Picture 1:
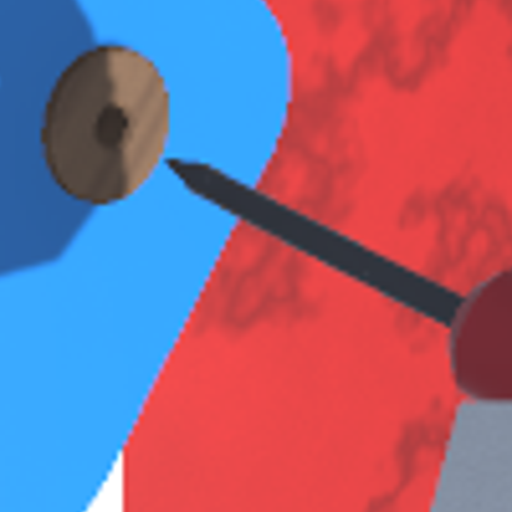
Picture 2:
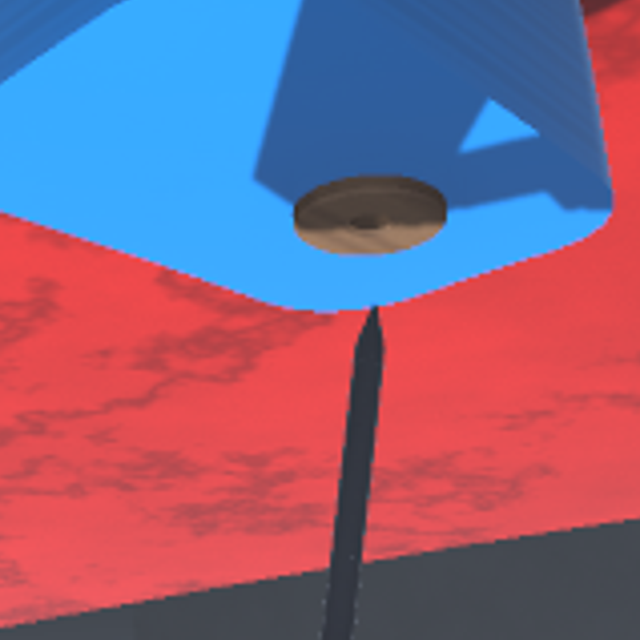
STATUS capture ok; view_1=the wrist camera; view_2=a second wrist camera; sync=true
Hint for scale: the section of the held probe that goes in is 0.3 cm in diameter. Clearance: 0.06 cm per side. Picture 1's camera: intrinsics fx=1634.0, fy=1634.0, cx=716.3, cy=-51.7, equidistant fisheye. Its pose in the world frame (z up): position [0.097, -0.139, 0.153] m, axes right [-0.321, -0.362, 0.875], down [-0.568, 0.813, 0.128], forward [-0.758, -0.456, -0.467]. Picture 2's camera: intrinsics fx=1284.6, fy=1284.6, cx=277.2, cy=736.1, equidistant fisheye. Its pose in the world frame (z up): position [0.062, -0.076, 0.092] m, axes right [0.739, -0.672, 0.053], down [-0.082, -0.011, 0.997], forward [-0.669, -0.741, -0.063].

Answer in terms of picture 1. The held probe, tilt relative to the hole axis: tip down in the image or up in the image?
up

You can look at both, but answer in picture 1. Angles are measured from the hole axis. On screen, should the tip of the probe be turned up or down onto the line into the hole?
down

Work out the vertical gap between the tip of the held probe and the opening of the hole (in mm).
9.8

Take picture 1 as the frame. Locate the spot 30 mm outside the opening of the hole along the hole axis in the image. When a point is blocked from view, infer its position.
[342, 195]

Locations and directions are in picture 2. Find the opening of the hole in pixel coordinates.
[371, 225]

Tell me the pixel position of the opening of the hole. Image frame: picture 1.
[115, 127]

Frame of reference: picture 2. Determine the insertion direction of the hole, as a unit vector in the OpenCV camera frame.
[-0.05, -1.00, 0.06]

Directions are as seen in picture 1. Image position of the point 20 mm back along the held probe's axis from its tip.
[324, 244]

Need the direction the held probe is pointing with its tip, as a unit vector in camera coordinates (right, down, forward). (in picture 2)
[0.12, -0.99, 0.06]

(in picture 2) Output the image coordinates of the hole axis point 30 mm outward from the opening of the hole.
[393, 509]

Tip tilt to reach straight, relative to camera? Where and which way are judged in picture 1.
5° away from the camera.

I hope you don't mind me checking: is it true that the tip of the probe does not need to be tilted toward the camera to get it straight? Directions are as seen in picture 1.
Yes

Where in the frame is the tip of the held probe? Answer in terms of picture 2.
[374, 305]

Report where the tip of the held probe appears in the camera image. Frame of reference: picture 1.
[166, 160]

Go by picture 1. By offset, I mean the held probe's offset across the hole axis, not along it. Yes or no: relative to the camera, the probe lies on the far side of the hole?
No

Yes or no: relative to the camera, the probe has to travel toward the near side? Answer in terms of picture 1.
No

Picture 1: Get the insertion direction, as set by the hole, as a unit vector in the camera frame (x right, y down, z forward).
[-0.88, -0.13, 0.47]

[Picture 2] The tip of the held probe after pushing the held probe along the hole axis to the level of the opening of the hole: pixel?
[367, 216]

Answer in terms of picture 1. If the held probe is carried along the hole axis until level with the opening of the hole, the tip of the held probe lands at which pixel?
[99, 138]
